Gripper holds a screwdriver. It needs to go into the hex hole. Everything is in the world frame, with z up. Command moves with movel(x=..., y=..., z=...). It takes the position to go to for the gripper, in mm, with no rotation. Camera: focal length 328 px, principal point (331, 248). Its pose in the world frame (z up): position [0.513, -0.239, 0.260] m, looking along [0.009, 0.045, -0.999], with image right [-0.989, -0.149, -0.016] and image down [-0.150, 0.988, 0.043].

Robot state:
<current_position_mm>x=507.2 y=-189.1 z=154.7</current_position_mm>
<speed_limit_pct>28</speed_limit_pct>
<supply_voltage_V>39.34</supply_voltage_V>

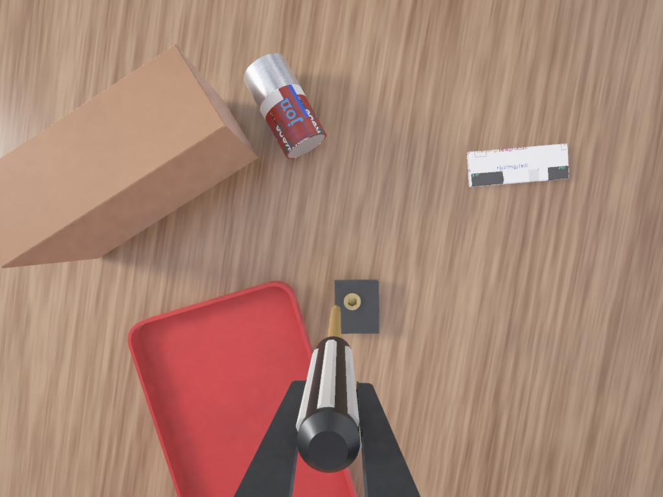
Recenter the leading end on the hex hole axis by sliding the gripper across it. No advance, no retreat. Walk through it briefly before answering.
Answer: Now at x=507.2 y=-189.1 z=154.7
Move by x=-11.7 y=-2.2 z=0.0
x: 507.2 - 11.7 = 495.5
y: -189.1 - 2.2 = -191.3
z: 154.7 + 0.0 = 154.7
Final answer: movel(x=495.5, y=-191.3, z=154.7)

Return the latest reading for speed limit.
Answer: 28%
